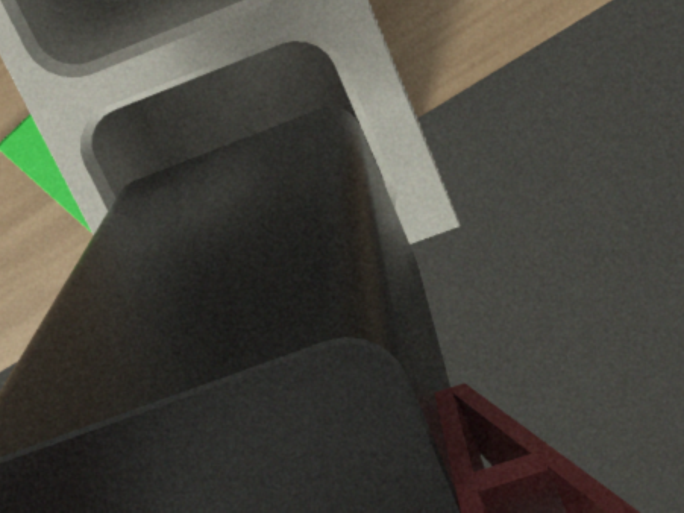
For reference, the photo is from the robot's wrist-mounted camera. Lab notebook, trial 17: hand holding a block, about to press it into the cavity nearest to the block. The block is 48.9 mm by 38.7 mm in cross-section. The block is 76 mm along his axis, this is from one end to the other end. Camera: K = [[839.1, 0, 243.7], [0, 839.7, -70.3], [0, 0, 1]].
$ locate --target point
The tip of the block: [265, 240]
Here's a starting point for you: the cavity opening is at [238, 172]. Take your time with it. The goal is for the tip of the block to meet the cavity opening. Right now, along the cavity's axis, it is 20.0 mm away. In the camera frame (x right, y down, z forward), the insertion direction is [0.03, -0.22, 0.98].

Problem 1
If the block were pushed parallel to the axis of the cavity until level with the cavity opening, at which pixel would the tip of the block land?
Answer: [265, 184]
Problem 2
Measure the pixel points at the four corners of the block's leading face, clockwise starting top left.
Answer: [105, 191], [348, 97], [429, 290], [185, 377]
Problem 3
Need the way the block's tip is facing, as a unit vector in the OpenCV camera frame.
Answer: [0.08, -0.07, 0.99]
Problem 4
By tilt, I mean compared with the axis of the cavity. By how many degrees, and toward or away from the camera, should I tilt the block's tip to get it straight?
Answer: 9 degrees, toward the camera.
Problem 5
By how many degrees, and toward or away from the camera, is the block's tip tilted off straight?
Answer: 9 degrees, away from the camera.
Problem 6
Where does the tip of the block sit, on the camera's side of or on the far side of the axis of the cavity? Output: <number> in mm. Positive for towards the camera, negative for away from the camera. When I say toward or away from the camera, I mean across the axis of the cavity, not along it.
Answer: -2.5
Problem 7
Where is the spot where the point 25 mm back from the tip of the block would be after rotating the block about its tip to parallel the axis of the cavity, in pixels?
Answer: [265, 332]
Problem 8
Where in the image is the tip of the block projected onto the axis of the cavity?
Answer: [235, 226]
